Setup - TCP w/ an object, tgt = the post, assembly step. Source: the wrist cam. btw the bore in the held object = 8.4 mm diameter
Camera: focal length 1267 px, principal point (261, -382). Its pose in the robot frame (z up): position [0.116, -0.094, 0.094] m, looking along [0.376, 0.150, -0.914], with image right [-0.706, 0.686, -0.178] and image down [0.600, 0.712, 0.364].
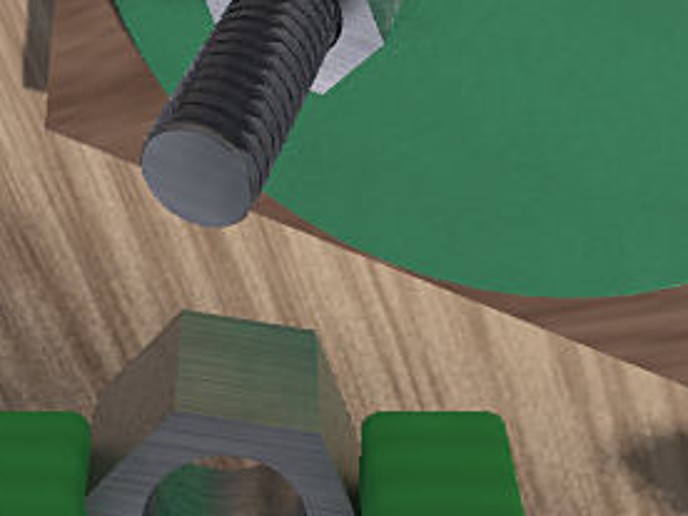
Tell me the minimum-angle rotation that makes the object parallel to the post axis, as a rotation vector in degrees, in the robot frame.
[9, 19, 2]
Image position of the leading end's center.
(228, 409)
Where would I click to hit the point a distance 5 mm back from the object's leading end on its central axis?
(225, 490)
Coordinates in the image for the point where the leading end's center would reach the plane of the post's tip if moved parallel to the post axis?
(279, 288)
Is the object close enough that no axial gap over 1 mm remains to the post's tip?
no
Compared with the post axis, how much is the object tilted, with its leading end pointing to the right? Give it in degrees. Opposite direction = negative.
-17
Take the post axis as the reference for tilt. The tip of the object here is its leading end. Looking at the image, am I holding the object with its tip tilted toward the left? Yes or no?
Yes
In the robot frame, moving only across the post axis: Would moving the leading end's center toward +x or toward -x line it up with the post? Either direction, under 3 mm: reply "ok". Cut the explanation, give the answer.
ok
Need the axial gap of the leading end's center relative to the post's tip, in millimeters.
8.6
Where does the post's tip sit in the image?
(195, 179)
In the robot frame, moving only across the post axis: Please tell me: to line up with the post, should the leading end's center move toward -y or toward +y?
-y
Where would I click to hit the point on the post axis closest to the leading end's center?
(134, 289)
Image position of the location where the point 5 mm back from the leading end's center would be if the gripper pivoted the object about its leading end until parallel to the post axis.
(193, 492)
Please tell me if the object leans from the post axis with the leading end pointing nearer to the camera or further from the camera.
further
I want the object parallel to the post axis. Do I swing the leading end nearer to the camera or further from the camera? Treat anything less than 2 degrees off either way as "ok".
nearer
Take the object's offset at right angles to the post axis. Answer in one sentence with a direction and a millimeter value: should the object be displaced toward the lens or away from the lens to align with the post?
It should be displaced 4.5 mm toward the lens.
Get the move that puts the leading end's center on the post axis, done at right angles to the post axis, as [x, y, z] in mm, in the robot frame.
[-0.7, -8.6, -1.1]
